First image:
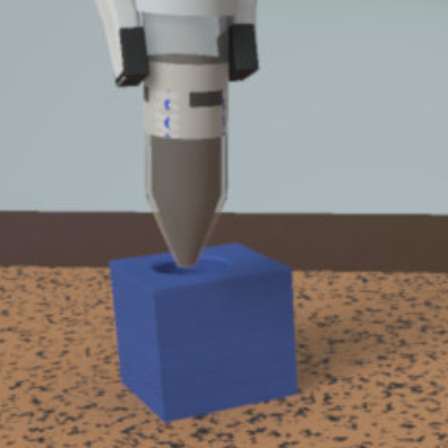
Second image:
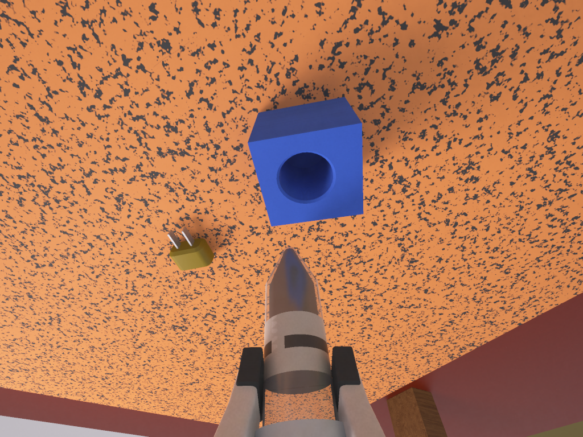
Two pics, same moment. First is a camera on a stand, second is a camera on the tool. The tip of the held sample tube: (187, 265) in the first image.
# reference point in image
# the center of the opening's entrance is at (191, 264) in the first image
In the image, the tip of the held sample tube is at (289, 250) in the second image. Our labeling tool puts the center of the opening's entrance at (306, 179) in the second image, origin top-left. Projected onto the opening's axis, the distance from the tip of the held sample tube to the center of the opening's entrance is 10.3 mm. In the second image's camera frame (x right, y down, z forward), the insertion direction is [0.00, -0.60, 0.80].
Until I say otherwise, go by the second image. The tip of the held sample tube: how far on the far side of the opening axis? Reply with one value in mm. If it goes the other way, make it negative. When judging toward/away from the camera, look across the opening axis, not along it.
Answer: 41.7
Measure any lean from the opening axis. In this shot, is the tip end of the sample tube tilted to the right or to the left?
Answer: It's tilted to the left.
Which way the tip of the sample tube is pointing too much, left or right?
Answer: It points too much to the left.
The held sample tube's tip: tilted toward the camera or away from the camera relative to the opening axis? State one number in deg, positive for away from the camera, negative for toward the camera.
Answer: -5
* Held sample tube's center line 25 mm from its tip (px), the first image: (186, 194)
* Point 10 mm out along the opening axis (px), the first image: (189, 239)
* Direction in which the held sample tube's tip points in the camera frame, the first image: [-0.06, 0.93, 0.36]
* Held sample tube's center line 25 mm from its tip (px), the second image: (291, 286)
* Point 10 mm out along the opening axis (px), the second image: (306, 188)
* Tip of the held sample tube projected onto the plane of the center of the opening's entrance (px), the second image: (289, 238)
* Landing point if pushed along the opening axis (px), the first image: (189, 293)
